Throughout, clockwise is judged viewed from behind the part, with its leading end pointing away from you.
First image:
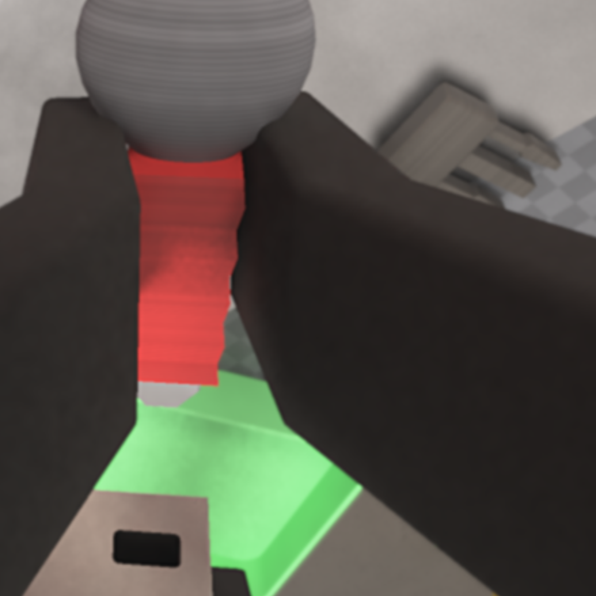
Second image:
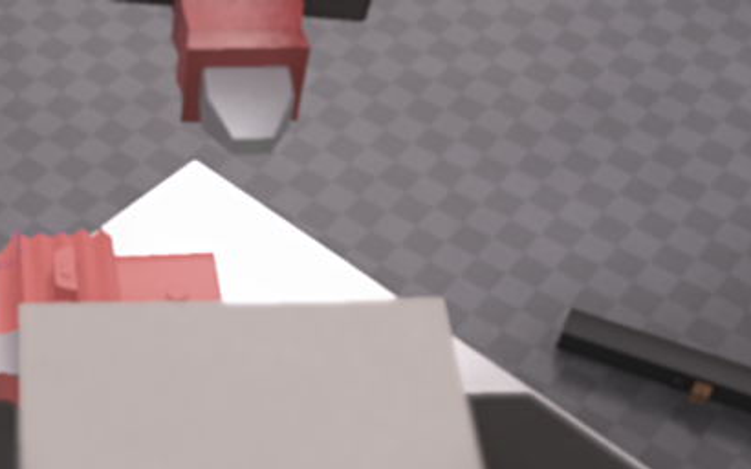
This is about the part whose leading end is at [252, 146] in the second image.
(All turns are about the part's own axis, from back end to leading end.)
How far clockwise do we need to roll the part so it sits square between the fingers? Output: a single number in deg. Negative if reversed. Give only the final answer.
-6
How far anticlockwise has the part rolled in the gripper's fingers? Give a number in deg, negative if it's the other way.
-6
